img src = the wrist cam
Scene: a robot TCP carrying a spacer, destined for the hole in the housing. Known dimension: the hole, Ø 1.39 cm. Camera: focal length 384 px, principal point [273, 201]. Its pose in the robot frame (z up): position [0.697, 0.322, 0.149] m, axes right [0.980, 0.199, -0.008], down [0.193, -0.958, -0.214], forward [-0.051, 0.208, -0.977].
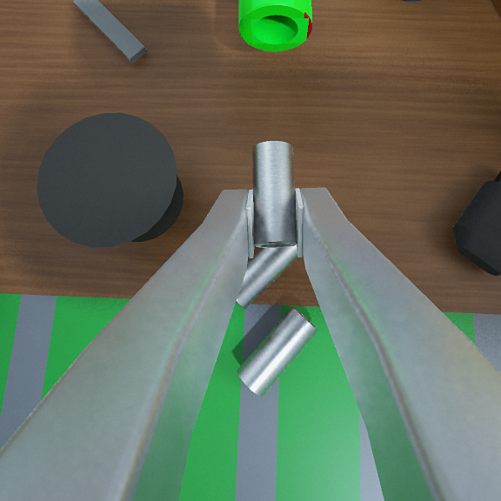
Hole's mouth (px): [275, 30]
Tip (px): [272, 148]
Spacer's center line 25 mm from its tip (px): [275, 230]
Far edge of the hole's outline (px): [275, 44]
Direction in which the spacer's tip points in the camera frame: [-0.03, -0.97, 0.22]
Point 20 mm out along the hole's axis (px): [277, 89]
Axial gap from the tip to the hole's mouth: 36.6 mm
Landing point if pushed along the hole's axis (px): [270, 41]
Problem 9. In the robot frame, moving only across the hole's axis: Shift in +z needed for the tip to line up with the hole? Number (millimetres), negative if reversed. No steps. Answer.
5.4
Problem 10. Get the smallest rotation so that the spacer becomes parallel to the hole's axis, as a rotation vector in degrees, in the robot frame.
[1, 0, -1]
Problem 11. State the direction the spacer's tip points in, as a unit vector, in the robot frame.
[-0.23, 0.97, -0.01]
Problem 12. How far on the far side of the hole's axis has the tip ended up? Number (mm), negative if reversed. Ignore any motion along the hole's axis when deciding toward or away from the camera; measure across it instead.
5.4
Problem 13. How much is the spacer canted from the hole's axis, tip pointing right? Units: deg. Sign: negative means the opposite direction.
-1
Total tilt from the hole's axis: 1 degree
